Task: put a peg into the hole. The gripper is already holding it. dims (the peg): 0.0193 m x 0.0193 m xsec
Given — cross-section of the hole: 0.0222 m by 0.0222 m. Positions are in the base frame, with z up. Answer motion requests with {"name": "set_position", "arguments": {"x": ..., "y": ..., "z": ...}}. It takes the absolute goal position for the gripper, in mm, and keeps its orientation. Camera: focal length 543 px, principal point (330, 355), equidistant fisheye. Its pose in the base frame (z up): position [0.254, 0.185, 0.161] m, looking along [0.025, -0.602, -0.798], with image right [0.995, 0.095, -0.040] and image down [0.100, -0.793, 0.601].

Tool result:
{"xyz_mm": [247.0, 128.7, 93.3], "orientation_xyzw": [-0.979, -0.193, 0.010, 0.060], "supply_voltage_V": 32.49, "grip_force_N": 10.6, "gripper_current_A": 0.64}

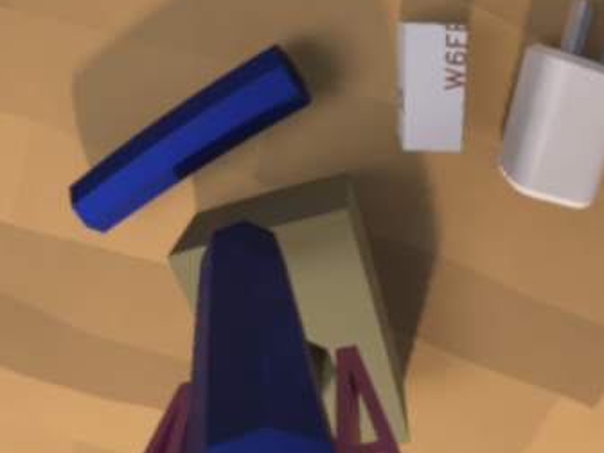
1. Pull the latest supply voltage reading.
32.49 V
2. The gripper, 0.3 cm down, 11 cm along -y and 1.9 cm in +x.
{"name": "set_position", "arguments": {"x": 266.0, "y": 18.7, "z": 90.3}}
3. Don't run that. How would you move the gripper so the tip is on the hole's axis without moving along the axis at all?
{"name": "set_position", "arguments": {"x": 262.0, "y": 86.8, "z": 93.3}}
